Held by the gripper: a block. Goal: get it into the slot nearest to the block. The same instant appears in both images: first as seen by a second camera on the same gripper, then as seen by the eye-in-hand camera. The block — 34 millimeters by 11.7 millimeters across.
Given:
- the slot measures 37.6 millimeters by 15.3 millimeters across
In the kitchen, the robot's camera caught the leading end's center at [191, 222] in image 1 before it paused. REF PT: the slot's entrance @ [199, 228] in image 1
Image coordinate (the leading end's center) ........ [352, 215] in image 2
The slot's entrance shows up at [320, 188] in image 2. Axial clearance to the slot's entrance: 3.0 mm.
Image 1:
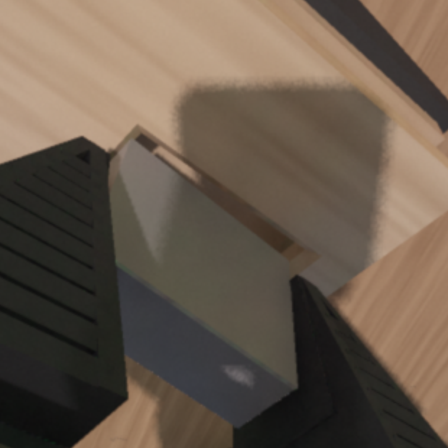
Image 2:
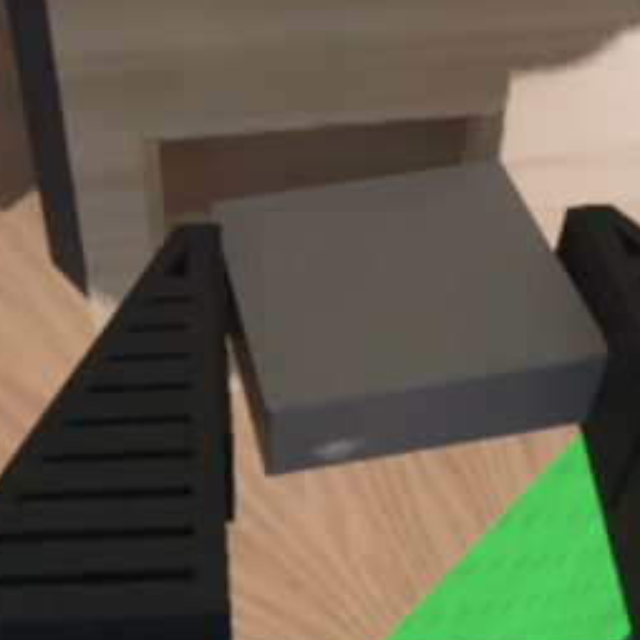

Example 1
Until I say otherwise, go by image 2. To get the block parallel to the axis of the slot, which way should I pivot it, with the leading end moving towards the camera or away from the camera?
away

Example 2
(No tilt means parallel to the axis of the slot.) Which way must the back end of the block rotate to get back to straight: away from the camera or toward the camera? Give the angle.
Toward the camera, 4°

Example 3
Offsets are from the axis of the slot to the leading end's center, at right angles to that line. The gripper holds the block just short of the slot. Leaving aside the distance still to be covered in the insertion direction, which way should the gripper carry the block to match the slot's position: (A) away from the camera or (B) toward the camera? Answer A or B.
B

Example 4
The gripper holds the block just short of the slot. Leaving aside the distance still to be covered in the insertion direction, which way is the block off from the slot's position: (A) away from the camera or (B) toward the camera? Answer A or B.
A
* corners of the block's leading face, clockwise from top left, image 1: [132, 136], [288, 259], [242, 297], [89, 184]
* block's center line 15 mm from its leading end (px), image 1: [182, 277]
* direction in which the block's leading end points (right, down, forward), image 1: [0.07, -0.52, 0.85]
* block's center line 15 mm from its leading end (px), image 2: [391, 310]
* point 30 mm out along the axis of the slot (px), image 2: [368, 386]
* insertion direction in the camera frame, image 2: [-0.05, -0.64, 0.76]
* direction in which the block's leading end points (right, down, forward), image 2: [-0.16, -0.66, 0.73]
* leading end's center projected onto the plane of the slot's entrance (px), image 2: [347, 198]
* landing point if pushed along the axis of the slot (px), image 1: [191, 211]

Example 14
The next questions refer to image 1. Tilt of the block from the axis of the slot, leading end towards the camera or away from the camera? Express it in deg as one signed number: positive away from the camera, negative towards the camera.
6

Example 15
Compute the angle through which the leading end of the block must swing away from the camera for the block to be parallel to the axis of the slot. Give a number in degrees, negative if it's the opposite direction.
-6
